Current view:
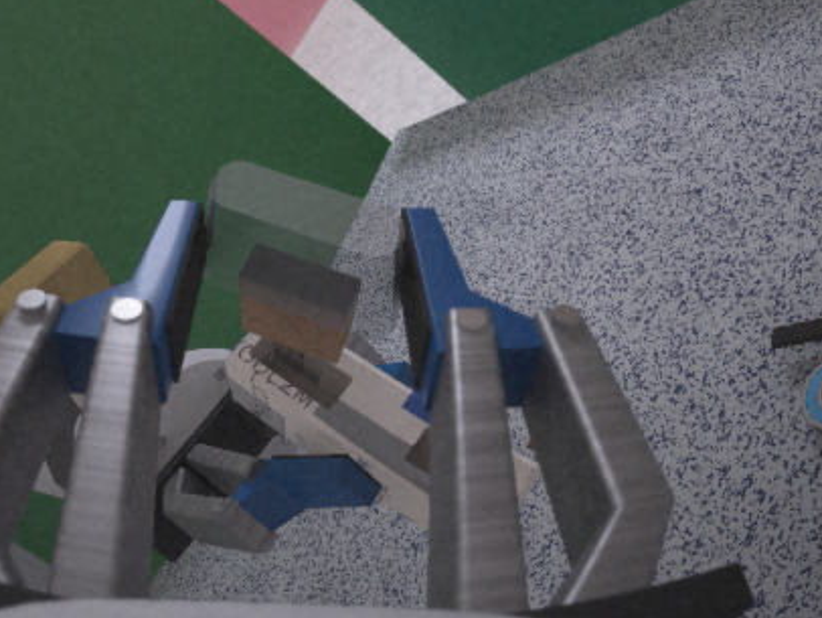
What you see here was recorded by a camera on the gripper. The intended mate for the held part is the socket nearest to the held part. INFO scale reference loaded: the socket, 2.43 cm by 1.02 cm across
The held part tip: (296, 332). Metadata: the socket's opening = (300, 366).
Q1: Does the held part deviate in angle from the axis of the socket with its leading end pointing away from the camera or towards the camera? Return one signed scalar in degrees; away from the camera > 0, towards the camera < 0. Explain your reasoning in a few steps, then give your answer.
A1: Leading end at (296, 332)
30 mm back along its center line: (301, 263)
If it were straight, that would be at (298, 267)
The difference has a component of 4.1 px away from the camera
At about 4.46 px/mm, that's 4.1 / 4.46 = 0.9 mm
Its rear end leans asin(0.9 / 30) = 2° that way, so its leading end points towards the camera
So: -2
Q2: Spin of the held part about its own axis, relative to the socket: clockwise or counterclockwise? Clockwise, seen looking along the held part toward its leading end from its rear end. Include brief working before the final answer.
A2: Across its leading end, its midline runs from (252, 315) to (341, 348)
Matched to the socket, that would run from (259, 306) to (335, 358)
So it's rolled about 15° counterclockwise
So: Counterclockwise
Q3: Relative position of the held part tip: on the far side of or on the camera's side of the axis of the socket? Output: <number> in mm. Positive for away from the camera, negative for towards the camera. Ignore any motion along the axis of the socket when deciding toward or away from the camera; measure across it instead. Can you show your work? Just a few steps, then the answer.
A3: Leading end at (296, 332), socket at (300, 366)
Gap along the axis ≈ 9.9 mm
Pushed straight in, it lands at (295, 348)
Its miss has a component of 17.6 px away from the camera
Scale that way ≈ 3.76 px/mm
Offset = 17.6 / 3.76 = 4.7 mm
So: 4.7
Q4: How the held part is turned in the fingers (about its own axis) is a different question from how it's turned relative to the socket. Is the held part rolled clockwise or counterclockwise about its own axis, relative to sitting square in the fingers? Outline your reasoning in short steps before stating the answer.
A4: Across its leading end, its midline runs from (252, 315) to (341, 348)
Square in the fingers, that would run from (248, 329) to (344, 333)
So it's rolled about 20° clockwise
So: Clockwise
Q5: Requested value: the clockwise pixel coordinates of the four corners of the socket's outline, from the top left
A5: (273, 324), (354, 378), (328, 410), (247, 353)
